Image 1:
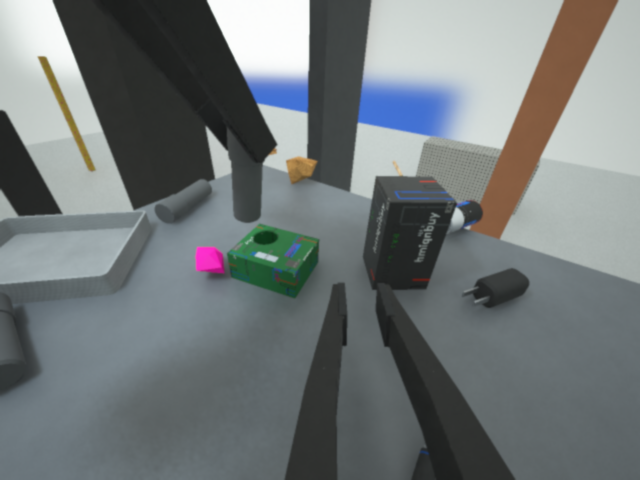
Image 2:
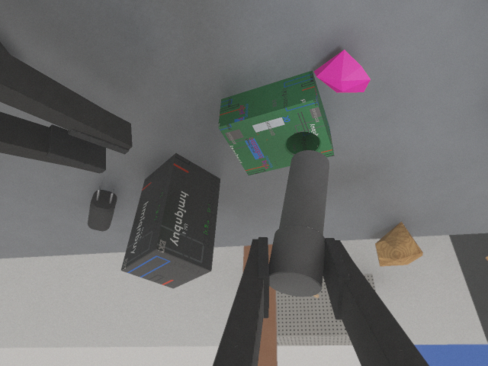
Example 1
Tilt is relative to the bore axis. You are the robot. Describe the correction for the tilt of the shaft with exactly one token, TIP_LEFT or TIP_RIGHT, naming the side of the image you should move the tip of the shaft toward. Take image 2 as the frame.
TIP_LEFT
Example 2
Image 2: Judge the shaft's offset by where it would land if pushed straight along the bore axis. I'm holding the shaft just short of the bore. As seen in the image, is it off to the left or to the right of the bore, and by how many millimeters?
To the right, 4.0 mm
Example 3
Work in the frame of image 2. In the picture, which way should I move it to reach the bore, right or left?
left
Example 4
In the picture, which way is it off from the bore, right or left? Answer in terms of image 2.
right
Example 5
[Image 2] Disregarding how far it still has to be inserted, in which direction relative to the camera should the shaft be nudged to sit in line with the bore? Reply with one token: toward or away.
away
